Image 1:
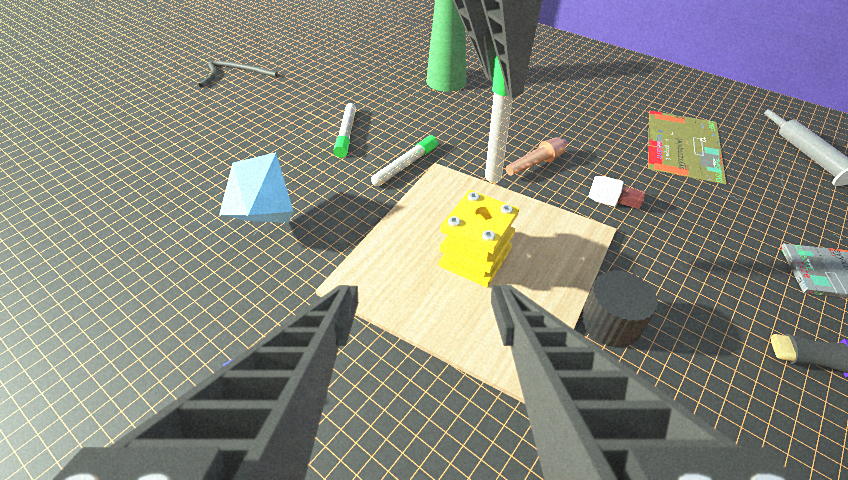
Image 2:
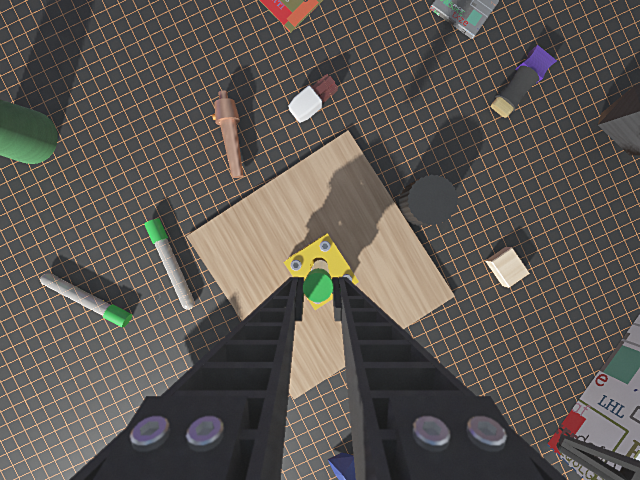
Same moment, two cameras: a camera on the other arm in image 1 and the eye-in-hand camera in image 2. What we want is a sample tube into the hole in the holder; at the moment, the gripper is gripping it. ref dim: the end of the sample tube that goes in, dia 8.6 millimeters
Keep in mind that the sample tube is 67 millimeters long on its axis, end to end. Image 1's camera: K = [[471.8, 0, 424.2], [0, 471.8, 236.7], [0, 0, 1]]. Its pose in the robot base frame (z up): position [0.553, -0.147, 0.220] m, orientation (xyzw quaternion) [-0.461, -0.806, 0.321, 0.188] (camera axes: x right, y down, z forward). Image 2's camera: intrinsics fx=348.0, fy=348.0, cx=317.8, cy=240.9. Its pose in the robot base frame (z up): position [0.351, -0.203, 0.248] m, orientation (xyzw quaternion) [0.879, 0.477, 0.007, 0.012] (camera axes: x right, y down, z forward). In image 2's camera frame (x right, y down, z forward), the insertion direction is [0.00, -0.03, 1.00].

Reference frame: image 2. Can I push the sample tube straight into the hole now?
Not yet. Move the sample tube 2 mm toward the bottom of the picture. Then slide it straight in.
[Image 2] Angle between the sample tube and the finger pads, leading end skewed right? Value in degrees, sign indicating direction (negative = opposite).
1
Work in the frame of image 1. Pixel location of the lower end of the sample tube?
[492, 181]
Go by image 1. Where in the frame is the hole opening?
[484, 213]
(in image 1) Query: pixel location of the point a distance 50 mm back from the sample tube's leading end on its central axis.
[503, 93]
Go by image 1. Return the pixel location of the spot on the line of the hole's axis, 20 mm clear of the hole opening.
[488, 185]
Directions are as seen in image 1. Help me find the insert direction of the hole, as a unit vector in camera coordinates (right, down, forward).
[-0.01, 0.69, 0.72]
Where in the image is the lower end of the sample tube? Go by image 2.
[320, 267]
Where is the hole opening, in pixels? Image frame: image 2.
[318, 266]
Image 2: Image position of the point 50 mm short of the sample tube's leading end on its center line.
[318, 280]
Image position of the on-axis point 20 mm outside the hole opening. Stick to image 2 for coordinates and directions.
[319, 269]
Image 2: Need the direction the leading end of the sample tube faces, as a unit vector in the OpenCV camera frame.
[0.02, -0.03, 1.00]
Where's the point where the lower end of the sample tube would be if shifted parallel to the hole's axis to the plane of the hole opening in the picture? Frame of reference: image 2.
[320, 263]
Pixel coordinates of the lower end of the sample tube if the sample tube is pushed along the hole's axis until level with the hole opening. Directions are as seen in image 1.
[488, 212]
